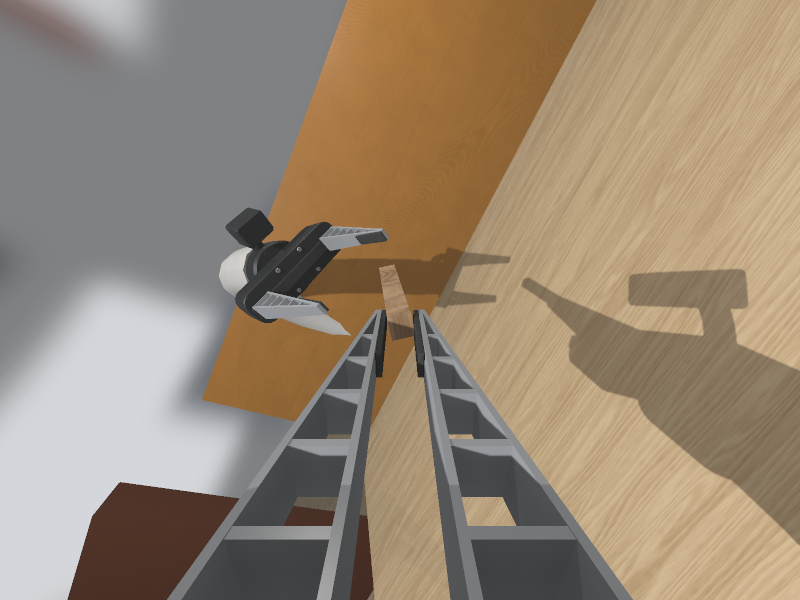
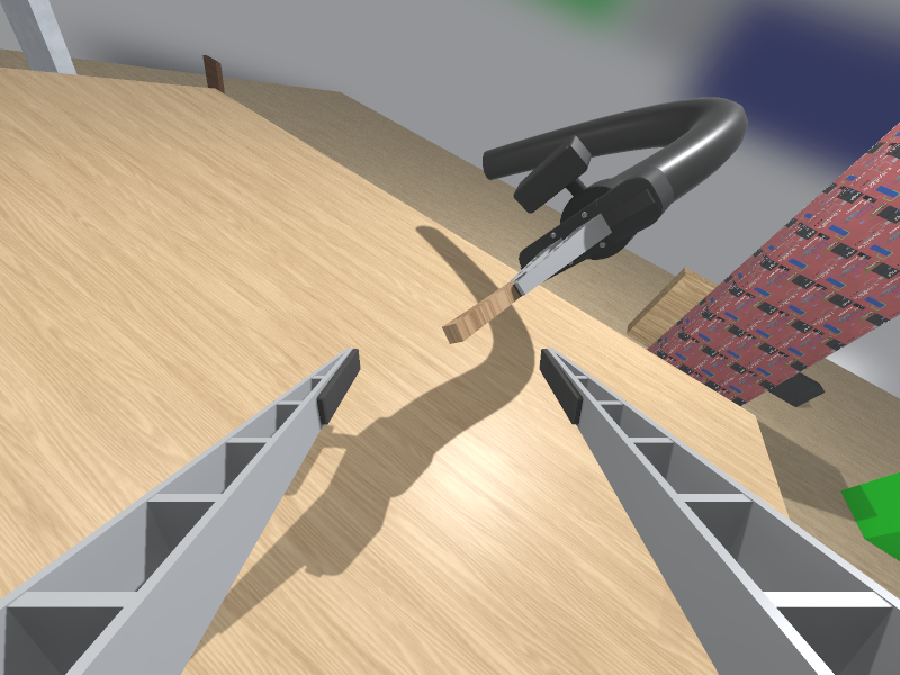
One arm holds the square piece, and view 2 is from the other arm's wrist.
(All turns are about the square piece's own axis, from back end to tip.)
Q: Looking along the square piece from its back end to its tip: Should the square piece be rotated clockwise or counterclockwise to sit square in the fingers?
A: Clockwise
